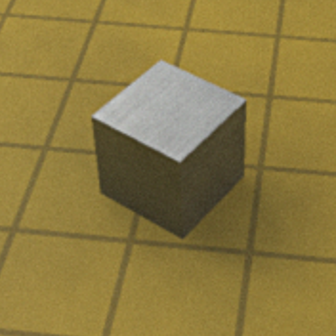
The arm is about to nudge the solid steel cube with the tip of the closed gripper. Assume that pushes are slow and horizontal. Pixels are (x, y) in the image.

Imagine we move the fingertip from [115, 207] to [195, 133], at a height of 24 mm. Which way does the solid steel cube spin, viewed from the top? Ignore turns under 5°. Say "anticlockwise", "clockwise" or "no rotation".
anticlockwise
